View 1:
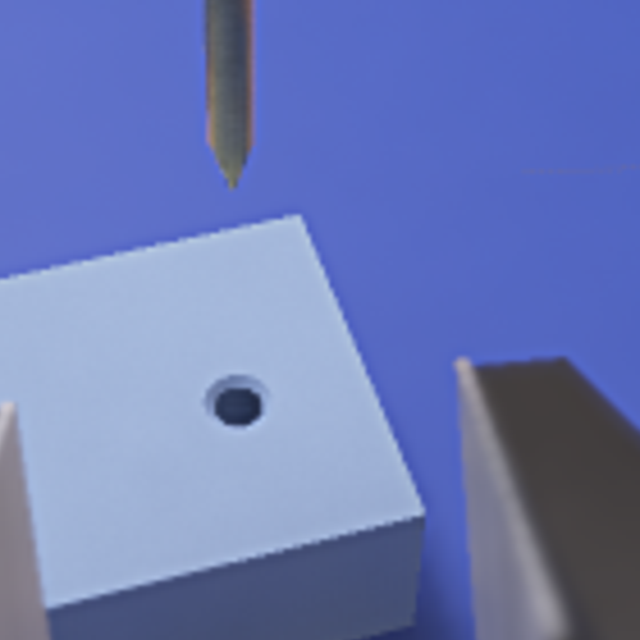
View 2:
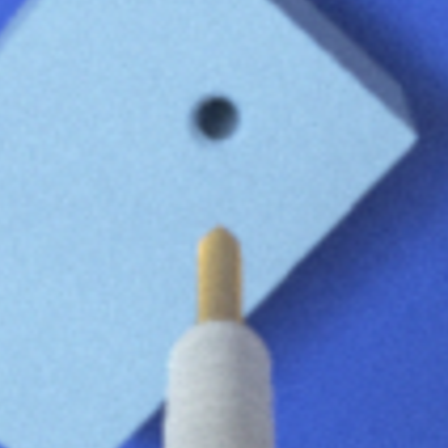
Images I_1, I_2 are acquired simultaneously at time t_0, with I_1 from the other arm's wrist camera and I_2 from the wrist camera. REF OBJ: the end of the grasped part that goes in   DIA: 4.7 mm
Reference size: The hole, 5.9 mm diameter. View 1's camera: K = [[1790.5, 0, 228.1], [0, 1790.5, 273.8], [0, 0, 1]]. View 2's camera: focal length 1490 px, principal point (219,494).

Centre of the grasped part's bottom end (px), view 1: (232,187)
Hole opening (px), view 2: (218,121)
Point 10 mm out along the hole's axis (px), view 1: (237,348)
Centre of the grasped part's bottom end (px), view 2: (219,226)
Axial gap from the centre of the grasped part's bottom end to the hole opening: 36.6 mm
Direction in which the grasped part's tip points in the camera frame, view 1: [0.02, 0.66, 0.75]
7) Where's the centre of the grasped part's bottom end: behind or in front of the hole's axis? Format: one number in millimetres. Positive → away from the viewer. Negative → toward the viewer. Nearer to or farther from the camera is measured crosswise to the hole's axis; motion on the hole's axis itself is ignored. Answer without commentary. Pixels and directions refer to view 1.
-0.4
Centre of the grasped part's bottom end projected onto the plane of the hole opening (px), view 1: (237,404)
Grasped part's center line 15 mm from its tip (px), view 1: (229,79)
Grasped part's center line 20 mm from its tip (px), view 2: (219,300)
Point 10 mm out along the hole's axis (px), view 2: (218,146)
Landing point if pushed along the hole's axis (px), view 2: (219,125)
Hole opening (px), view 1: (238,401)
